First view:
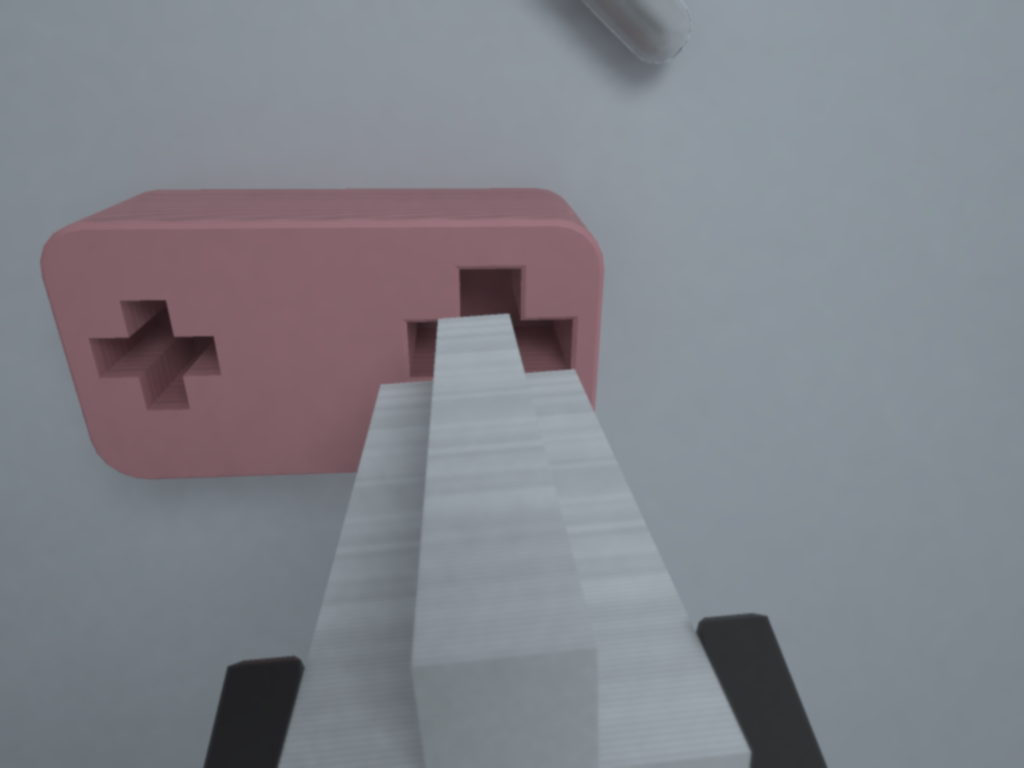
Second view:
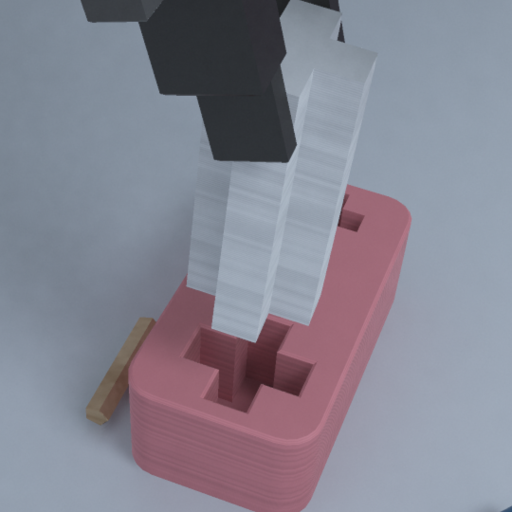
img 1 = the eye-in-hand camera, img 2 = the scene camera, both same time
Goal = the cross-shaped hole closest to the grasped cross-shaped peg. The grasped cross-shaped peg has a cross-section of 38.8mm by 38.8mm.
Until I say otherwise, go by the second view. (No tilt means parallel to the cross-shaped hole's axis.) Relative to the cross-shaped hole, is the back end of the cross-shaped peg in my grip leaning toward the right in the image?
Yes
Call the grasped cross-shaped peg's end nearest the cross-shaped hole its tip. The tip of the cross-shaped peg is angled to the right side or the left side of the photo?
It is angled to the left side.
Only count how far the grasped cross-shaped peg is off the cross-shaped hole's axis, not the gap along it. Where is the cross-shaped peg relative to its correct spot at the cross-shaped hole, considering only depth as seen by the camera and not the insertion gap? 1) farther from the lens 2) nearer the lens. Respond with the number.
1
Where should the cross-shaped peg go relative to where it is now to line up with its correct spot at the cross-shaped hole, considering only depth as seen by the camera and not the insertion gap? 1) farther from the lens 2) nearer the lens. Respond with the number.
2
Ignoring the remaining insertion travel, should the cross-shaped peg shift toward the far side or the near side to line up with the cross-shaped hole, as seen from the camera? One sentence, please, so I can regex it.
It should shift toward the near side.
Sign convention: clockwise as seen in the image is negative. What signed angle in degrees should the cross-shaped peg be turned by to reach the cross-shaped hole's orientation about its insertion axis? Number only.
-3
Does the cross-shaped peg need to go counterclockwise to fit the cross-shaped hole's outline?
No
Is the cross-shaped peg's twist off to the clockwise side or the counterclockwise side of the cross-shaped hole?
counterclockwise
